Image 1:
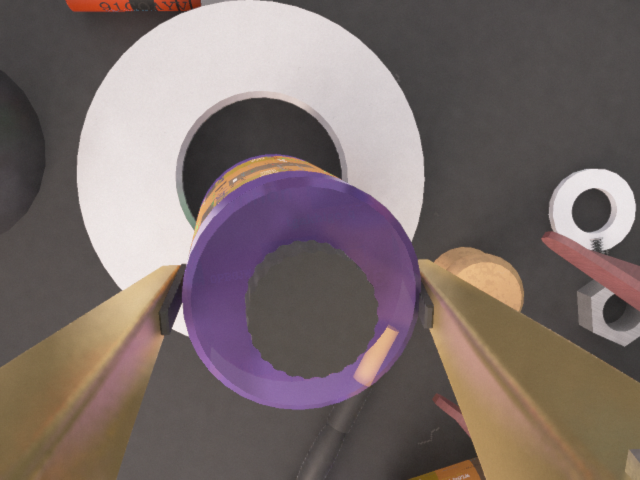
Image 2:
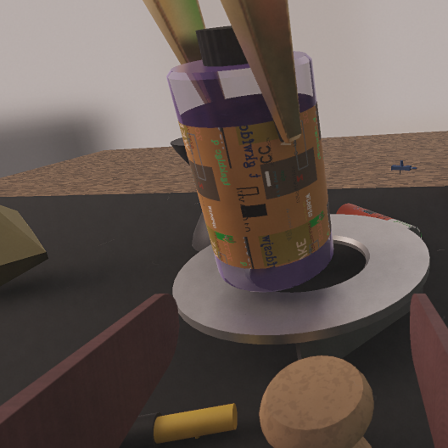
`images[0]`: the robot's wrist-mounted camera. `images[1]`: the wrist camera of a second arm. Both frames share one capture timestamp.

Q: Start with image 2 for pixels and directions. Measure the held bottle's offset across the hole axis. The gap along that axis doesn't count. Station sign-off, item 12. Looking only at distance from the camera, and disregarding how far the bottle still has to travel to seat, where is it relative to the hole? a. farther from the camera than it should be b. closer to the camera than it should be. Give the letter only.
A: b
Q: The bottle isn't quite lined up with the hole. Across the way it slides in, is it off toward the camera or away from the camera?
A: toward
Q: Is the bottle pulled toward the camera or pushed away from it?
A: pulled
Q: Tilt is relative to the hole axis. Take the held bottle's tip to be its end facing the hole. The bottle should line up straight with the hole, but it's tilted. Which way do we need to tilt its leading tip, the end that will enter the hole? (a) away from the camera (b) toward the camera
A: b
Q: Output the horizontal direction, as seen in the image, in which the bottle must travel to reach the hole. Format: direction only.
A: right
